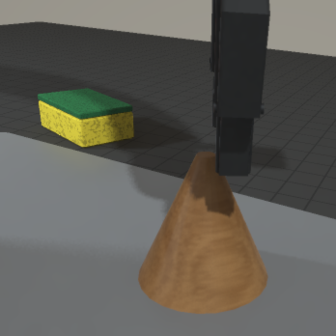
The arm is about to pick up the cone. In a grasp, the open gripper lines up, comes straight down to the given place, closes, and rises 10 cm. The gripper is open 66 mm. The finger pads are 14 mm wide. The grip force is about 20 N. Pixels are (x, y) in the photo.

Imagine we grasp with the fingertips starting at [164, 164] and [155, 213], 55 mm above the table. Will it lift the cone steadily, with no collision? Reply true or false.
false
